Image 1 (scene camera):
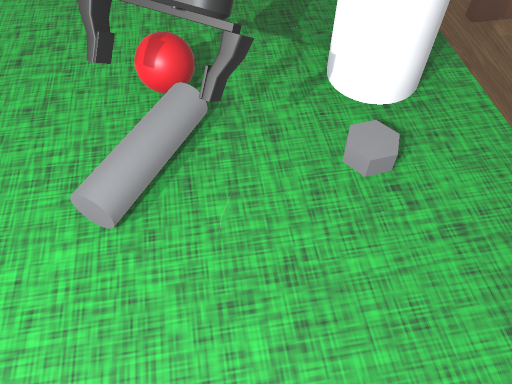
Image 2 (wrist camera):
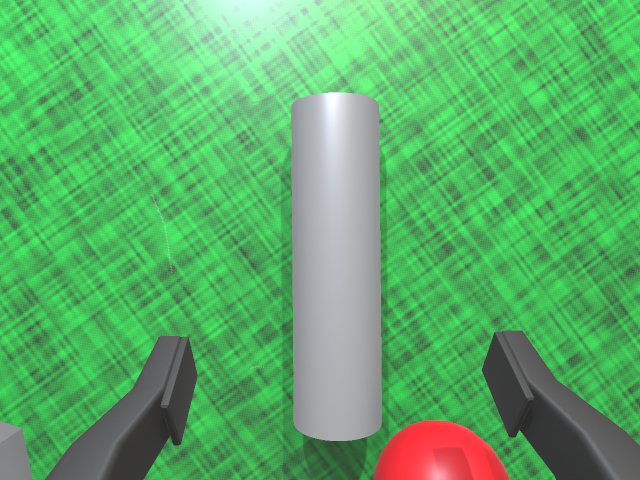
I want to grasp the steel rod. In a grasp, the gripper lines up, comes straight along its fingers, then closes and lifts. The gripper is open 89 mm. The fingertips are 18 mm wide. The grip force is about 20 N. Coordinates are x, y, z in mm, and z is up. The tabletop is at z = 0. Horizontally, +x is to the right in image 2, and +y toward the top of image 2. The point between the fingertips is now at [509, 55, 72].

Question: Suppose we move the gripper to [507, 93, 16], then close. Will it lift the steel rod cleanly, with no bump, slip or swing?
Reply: Yes.

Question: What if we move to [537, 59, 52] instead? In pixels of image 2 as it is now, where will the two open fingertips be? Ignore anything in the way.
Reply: [290, 330] and [541, 326]

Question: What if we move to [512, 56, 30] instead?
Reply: [230, 327] and [452, 324]
